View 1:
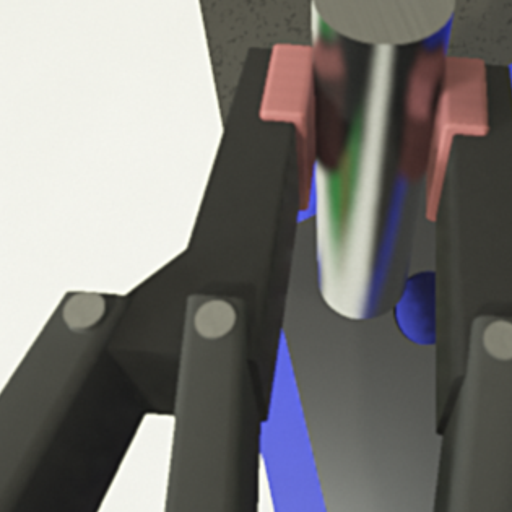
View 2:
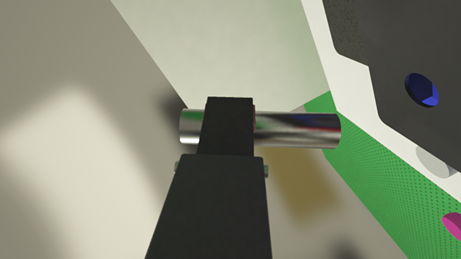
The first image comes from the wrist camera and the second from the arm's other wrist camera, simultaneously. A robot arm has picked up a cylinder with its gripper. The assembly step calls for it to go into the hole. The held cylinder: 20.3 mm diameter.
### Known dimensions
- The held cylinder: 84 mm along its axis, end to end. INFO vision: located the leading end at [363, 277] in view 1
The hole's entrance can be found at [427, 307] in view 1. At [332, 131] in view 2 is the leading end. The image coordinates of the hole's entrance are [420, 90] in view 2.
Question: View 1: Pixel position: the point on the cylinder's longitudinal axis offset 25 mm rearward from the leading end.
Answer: [367, 218]
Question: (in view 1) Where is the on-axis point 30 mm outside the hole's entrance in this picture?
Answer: [388, 292]
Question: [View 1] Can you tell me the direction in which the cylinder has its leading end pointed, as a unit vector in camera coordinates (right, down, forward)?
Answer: [-0.05, 0.64, 0.77]
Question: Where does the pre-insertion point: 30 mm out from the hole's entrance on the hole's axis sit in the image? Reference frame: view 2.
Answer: [365, 117]
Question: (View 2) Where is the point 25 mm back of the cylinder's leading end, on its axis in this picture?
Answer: [287, 129]
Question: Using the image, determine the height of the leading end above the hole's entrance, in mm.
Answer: 48
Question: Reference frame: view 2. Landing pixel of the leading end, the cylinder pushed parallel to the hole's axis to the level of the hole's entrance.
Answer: [418, 88]
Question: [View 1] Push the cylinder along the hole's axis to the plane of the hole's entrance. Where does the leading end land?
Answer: [429, 303]
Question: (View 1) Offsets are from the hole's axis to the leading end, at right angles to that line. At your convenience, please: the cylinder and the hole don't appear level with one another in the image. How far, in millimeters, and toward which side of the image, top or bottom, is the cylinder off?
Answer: Toward the top, 1 mm
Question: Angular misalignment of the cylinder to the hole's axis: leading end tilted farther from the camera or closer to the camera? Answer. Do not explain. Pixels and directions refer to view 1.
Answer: Farther
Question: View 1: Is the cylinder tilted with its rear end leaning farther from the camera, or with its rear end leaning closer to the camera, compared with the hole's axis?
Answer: Closer
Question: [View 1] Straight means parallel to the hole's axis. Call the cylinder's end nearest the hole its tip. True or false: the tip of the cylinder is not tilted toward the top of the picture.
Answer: True
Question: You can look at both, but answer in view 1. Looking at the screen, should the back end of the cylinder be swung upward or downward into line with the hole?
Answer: downward
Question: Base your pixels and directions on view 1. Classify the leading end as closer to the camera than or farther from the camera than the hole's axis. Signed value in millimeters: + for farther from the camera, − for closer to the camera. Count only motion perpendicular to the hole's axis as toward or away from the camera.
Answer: 0
